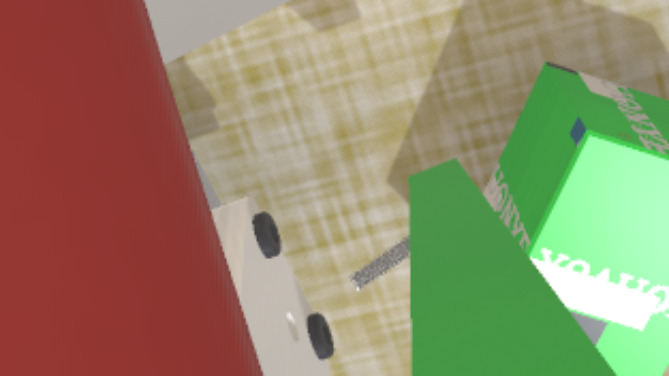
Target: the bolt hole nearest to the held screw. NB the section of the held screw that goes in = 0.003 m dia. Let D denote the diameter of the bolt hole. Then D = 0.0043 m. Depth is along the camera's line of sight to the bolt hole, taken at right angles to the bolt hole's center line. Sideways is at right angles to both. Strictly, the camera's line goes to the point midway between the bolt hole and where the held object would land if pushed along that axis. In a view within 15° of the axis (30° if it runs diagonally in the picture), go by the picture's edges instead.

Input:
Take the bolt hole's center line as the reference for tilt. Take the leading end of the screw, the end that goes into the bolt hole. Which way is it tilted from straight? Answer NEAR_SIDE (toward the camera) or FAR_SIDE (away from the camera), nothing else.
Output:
NEAR_SIDE

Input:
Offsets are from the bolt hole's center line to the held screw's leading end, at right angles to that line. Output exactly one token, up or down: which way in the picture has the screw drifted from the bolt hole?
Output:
up

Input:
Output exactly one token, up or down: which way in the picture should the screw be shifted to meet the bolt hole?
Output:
down

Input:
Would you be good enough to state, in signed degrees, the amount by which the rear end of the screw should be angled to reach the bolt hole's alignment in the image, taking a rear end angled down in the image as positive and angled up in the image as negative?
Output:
+14°
